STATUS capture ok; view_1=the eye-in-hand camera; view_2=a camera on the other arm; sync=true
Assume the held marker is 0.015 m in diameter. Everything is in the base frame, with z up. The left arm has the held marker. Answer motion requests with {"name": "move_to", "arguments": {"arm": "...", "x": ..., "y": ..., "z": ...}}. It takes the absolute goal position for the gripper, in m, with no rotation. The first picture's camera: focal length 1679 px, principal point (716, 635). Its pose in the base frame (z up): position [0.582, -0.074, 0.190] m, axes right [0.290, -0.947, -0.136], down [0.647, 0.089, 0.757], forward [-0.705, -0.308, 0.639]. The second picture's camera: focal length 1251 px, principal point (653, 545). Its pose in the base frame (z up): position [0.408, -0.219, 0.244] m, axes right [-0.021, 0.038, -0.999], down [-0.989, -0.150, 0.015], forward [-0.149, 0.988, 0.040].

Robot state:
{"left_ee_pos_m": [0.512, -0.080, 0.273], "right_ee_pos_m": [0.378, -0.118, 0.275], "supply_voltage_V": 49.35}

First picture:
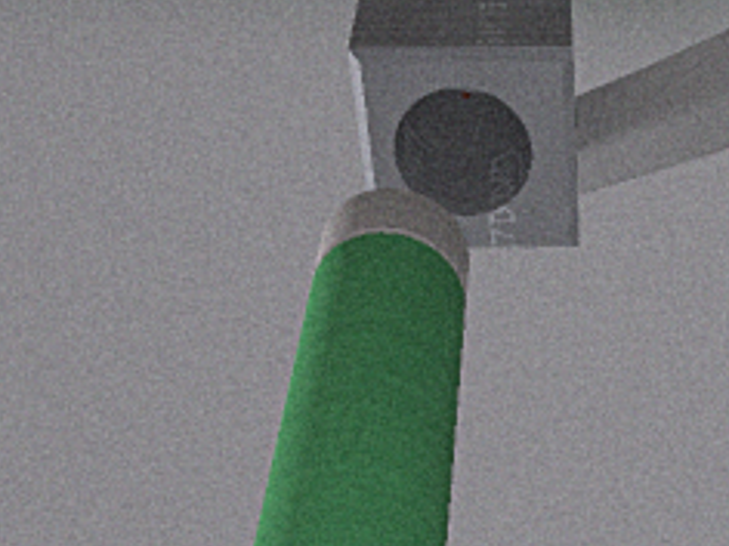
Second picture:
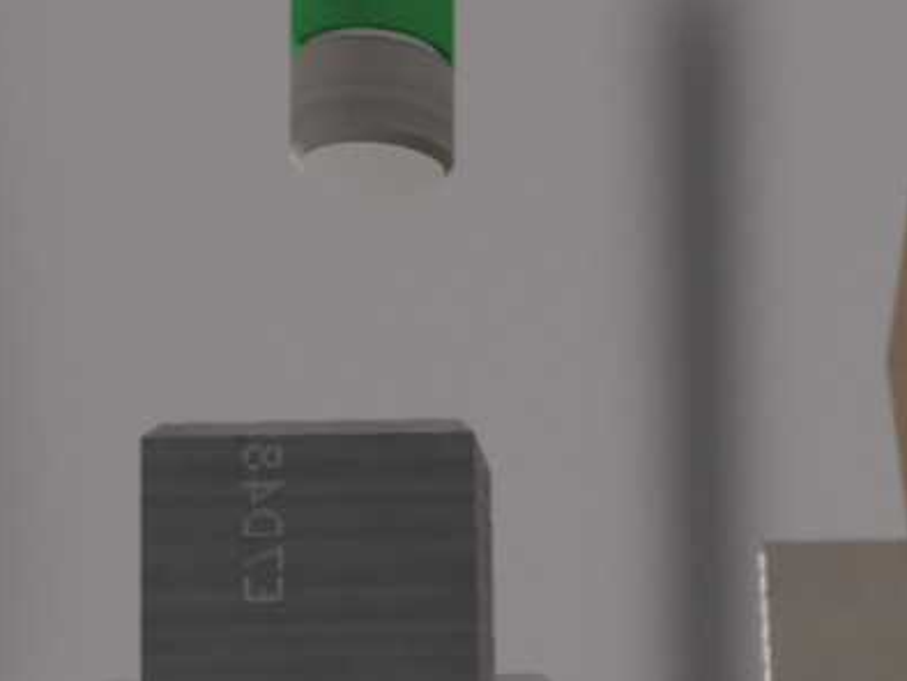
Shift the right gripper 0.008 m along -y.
{"name": "move_to", "arguments": {"arm": "right", "x": 0.378, "y": -0.126, "z": 0.275}}
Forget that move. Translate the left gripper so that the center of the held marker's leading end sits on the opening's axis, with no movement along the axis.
{"name": "move_to", "arguments": {"arm": "left", "x": 0.513, "y": -0.086, "z": 0.274}}
